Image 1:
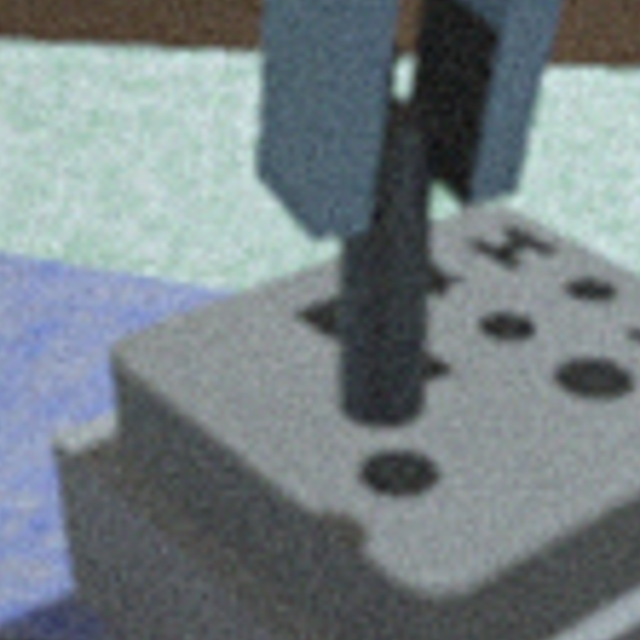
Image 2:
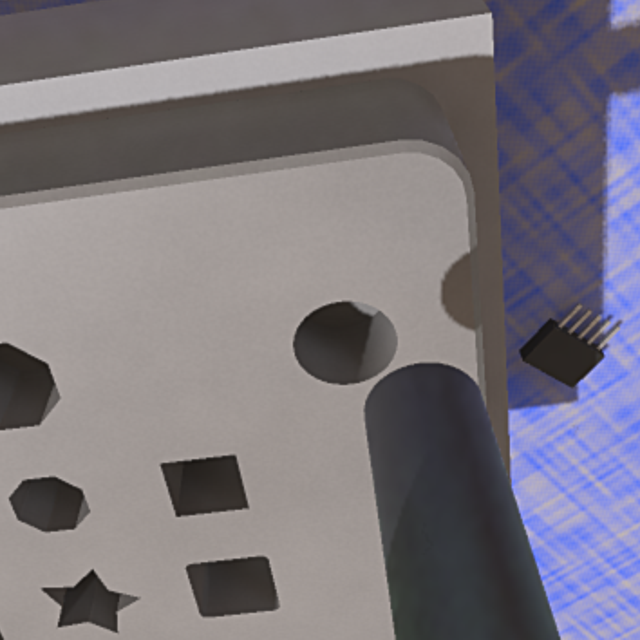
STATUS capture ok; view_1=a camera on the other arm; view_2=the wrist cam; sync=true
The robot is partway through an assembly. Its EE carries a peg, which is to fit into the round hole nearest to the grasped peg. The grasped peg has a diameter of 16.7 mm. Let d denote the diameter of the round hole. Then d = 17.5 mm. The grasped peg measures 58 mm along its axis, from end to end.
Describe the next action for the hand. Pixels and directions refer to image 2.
Move the peg 1.02 cm left and 0.56 cm to the far side. Then slide it straight in.
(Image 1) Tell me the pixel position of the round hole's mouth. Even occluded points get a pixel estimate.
[398, 473]
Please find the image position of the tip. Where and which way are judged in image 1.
[382, 405]
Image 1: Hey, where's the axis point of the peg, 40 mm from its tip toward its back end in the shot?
[385, 212]
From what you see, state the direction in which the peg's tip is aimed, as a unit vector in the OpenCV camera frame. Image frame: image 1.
[-0.03, 0.77, 0.64]
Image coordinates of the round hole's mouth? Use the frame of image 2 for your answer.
[345, 344]
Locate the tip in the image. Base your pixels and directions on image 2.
[423, 409]
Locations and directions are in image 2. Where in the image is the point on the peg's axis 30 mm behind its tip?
[466, 597]
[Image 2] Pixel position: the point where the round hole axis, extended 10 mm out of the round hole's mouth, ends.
[349, 383]
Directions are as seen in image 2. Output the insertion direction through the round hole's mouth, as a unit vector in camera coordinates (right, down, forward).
[-0.02, -0.48, 0.87]
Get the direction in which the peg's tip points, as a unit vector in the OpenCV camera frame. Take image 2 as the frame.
[-0.03, -0.48, 0.88]
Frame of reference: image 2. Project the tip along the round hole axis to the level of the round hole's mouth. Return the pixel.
[402, 308]
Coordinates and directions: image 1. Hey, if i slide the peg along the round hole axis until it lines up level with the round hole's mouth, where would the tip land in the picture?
[378, 505]
